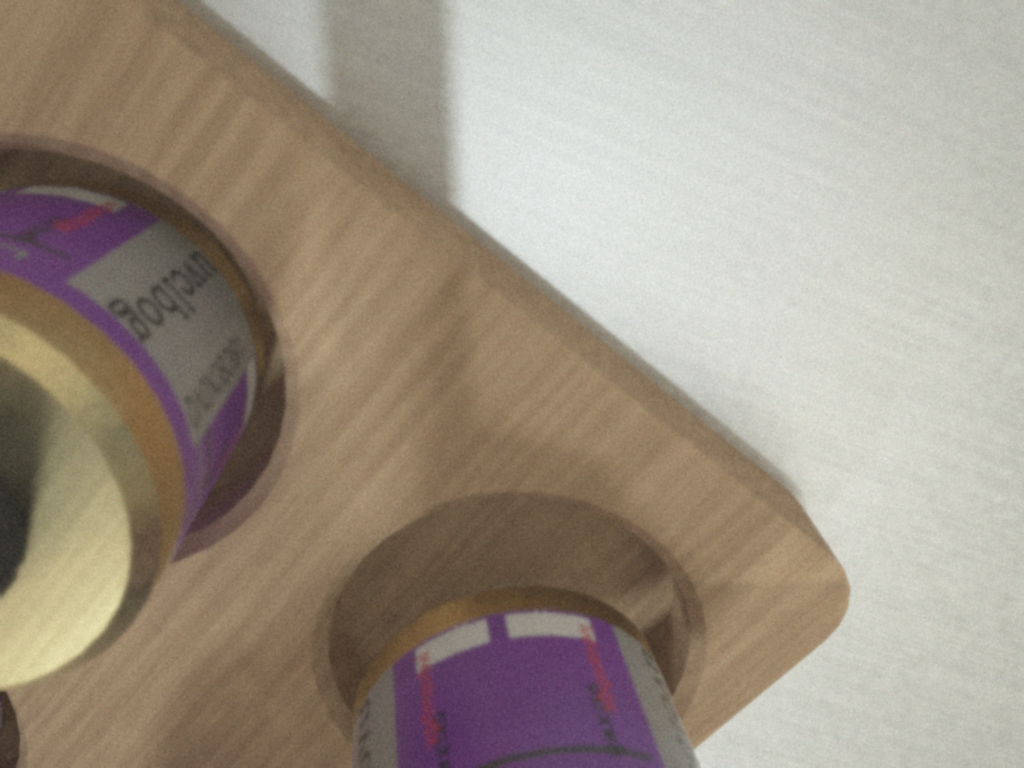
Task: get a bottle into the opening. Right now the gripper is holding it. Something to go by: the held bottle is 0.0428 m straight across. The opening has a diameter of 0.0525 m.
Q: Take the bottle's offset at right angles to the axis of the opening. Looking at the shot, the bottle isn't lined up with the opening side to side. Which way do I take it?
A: Right

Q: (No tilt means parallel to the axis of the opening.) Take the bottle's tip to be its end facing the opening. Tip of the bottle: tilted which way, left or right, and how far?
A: 6.8° to the left

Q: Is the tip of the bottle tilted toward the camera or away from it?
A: toward

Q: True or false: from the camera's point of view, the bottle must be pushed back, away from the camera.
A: False

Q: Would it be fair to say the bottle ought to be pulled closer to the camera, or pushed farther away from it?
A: pulled

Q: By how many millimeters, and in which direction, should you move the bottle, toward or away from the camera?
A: 3.7 mm toward the camera
